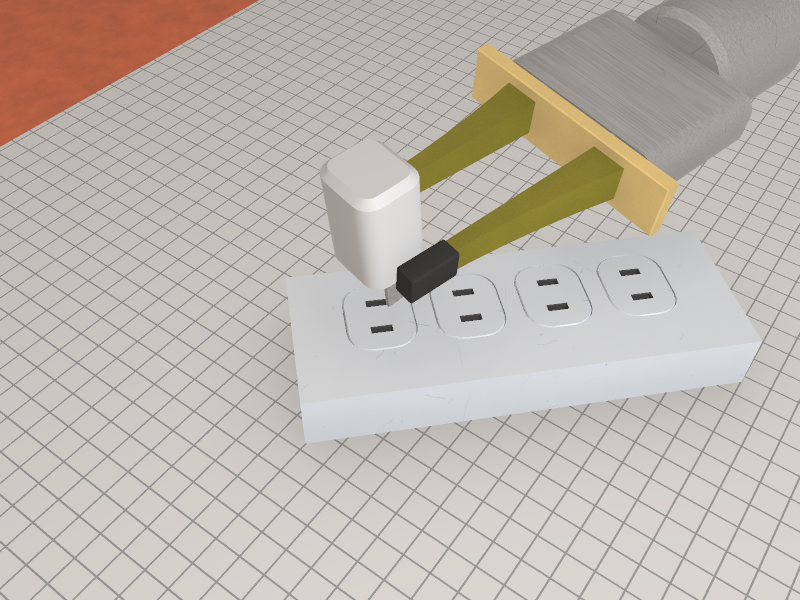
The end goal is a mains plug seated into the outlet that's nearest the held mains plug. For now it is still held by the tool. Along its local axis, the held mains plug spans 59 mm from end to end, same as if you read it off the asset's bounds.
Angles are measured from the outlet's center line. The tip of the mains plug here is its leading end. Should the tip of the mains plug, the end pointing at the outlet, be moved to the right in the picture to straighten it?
No

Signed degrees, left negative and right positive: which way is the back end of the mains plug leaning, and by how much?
-4°

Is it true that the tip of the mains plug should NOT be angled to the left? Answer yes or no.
no

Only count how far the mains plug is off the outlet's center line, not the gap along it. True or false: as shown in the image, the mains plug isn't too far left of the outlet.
True

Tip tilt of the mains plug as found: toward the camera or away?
As found, the tip is tilted 6° away from the camera.

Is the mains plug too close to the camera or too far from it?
Too far

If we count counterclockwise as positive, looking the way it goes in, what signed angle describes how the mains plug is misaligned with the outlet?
29°

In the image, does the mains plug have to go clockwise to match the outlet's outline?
Yes.

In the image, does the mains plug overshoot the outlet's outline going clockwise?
No.
